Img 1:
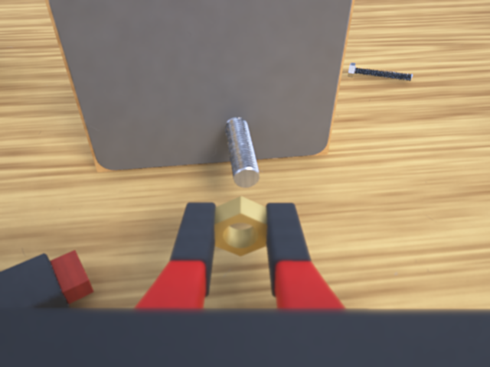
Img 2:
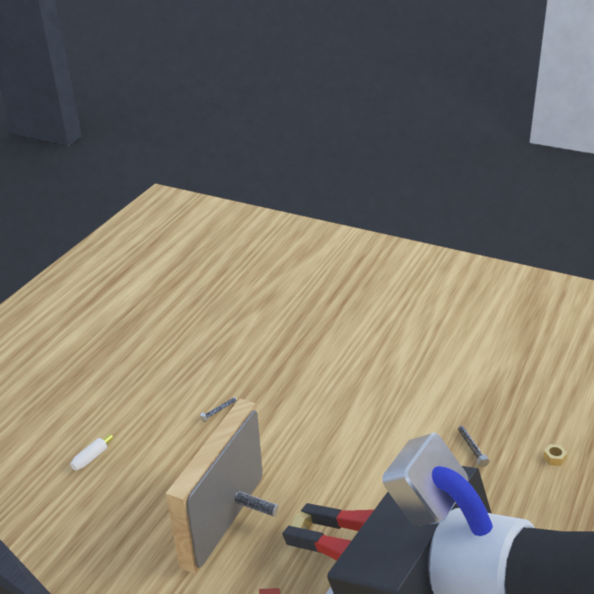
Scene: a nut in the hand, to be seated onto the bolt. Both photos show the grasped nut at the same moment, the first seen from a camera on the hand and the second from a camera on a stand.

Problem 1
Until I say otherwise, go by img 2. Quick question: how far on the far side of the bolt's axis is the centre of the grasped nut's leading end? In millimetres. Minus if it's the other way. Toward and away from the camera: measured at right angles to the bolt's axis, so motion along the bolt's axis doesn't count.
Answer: -3.1
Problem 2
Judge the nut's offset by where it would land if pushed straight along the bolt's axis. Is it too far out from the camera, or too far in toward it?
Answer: Too far in toward the camera, 3.1 mm.
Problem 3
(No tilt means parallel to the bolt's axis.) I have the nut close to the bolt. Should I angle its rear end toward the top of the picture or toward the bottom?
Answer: Top
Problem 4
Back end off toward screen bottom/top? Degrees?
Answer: Toward screen bottom, 3°
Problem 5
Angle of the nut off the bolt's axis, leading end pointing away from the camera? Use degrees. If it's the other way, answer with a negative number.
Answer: 8
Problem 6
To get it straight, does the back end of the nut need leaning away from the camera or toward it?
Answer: Away from the camera
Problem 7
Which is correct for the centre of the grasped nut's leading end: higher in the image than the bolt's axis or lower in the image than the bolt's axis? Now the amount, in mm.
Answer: lower, 3.5 mm
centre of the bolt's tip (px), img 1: (246, 178)
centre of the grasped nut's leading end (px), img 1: (240, 217)
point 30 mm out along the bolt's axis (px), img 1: (259, 240)
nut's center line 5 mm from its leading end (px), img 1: (240, 228)
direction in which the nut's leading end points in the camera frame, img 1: [0.00, -0.60, 0.80]
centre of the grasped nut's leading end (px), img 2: (296, 523)
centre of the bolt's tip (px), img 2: (276, 510)
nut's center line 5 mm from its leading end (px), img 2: (302, 525)
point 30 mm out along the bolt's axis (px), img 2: (311, 523)
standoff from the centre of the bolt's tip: 19.8 mm
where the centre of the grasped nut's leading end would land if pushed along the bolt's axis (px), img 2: (273, 514)
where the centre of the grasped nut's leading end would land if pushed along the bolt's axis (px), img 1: (234, 178)
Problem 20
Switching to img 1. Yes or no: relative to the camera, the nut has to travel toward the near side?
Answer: No
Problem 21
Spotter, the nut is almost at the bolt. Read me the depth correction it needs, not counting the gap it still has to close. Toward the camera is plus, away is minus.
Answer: -1.0 mm
